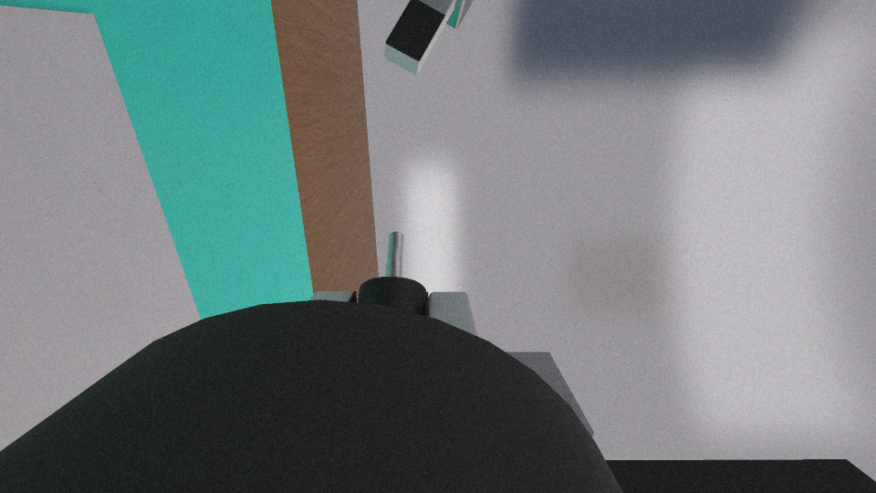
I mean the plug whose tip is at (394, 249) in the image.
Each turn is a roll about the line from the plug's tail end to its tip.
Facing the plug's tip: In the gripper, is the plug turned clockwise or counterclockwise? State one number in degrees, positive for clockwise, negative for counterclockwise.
-8
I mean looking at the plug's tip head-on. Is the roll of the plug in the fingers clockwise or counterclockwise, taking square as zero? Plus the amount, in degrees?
Counterclockwise, 8°
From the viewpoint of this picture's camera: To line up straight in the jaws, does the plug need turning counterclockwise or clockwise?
Counterclockwise
